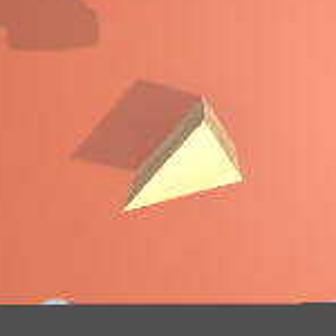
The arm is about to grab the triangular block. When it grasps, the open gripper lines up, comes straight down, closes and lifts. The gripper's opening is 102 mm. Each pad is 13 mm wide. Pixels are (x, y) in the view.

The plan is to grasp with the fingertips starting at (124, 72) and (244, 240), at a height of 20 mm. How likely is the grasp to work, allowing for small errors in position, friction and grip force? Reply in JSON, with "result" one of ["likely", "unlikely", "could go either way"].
{"result": "likely"}
